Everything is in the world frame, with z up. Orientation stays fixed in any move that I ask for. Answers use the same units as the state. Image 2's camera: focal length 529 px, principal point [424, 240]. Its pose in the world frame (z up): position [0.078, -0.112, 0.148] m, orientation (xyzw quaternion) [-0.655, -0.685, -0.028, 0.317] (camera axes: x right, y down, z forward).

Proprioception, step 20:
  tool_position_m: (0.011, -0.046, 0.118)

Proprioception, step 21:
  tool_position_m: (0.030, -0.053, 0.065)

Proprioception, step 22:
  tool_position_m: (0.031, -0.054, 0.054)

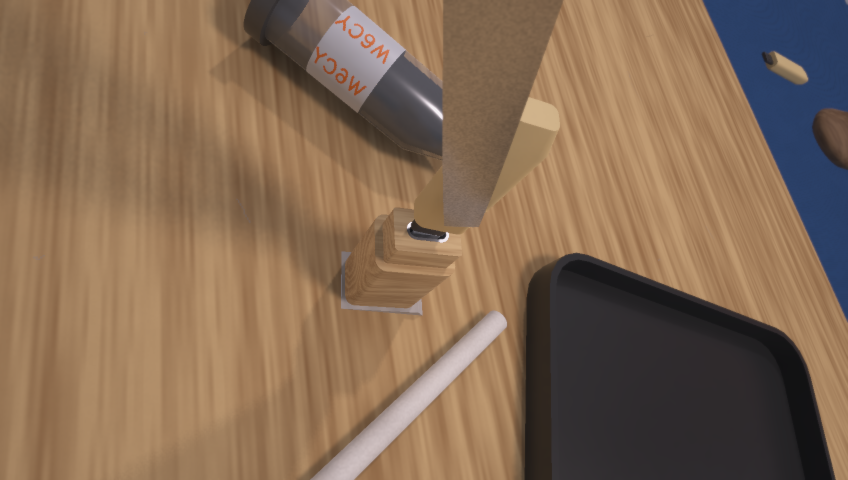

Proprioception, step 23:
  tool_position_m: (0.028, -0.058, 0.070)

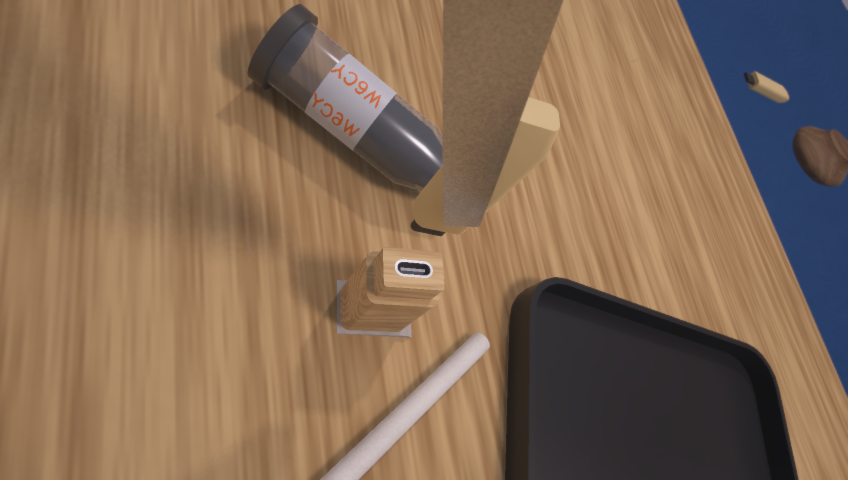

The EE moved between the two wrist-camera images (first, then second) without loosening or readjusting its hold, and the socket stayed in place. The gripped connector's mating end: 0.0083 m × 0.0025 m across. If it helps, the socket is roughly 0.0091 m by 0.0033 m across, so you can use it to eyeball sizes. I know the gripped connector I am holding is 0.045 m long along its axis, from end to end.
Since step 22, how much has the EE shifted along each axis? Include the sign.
(-0.003, -0.004, 0.016)
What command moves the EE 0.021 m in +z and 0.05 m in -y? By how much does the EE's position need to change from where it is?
(0.000, -0.050, 0.021)
